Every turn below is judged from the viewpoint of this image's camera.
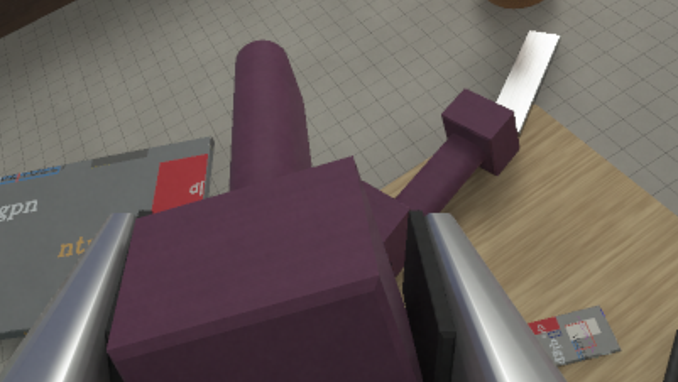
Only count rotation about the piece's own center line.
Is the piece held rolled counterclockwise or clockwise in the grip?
counterclockwise

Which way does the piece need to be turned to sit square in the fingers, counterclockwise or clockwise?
clockwise
